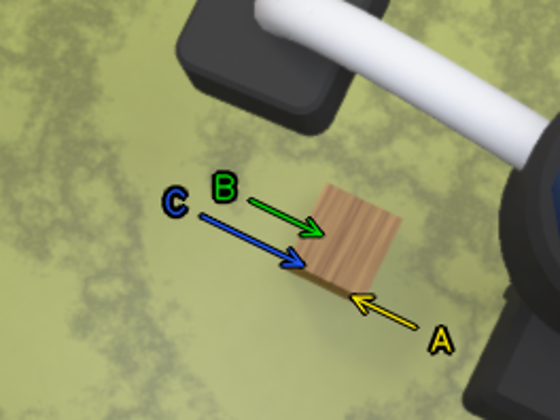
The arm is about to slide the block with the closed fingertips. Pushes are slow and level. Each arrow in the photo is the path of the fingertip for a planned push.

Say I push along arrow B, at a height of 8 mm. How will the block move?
It slides along with almost no turn.
